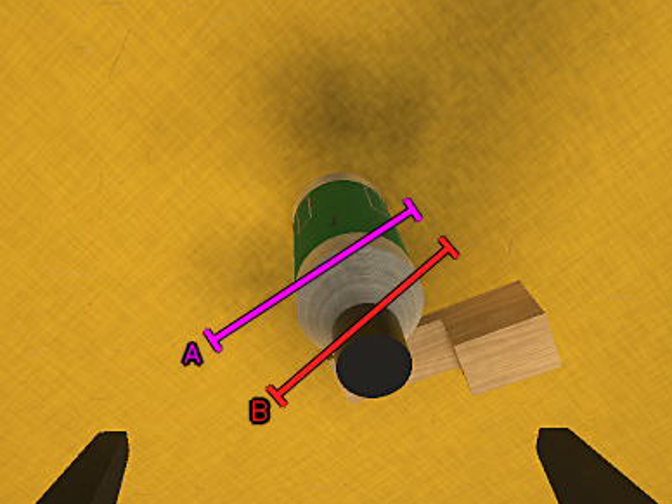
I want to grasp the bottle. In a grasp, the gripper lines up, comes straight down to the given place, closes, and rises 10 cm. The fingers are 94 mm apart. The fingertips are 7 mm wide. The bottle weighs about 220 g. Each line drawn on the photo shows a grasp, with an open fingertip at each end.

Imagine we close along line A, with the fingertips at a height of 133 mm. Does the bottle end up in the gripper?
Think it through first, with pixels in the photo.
Open fingertips: (212, 340) and (412, 209)
Way in: clear.
Between the pads: nothing. They close 17 mm to the side of it.
Answer: No
